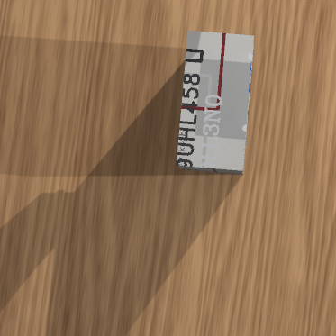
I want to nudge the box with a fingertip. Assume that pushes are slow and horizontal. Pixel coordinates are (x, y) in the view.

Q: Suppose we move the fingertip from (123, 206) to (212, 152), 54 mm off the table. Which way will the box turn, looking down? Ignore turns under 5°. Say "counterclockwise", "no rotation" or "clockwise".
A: counterclockwise
